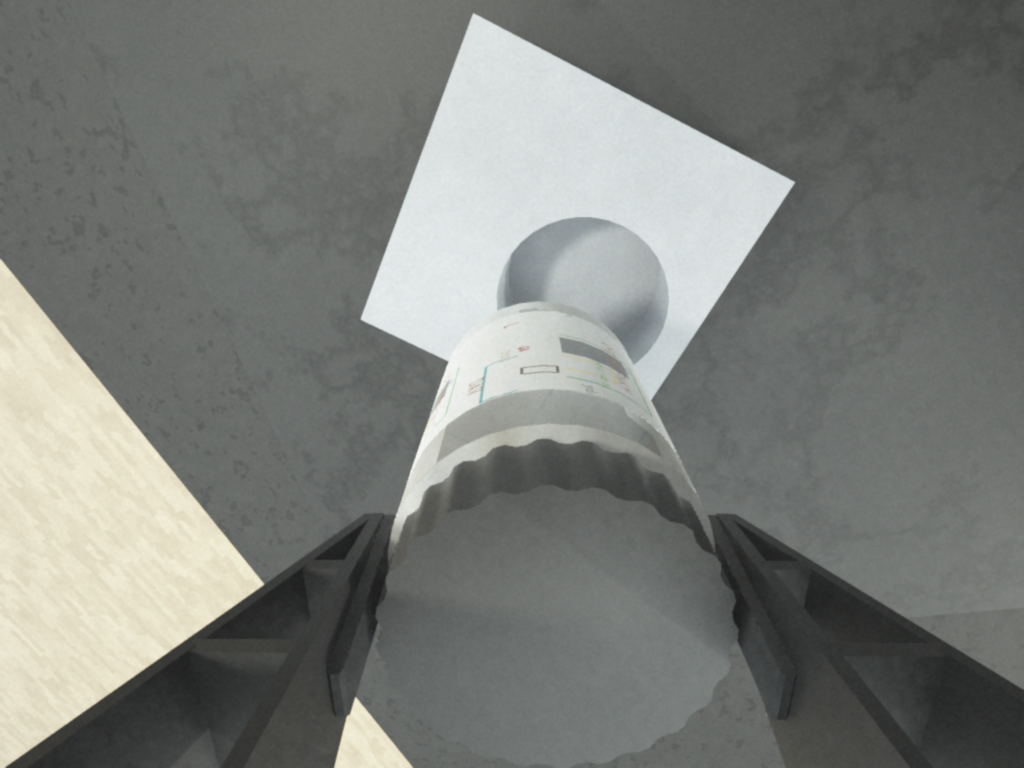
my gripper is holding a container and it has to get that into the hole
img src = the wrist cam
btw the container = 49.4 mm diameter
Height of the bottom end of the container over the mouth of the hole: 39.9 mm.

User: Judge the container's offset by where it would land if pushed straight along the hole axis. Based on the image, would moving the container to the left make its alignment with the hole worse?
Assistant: Yes
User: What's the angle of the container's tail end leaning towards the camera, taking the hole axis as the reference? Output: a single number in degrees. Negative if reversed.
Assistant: +5
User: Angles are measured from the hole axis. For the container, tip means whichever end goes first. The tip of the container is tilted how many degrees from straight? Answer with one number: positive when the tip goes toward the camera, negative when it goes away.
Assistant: -5°
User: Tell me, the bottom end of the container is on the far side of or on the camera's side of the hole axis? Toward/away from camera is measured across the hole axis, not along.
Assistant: far side
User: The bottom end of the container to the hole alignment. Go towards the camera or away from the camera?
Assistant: towards
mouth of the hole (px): (581, 304)
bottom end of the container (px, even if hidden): (538, 392)
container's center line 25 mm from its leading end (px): (541, 435)
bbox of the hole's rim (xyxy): [496, 217, 668, 380]
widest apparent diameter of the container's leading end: 174 px
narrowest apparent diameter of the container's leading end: 160 px
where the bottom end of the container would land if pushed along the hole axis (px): (549, 337)
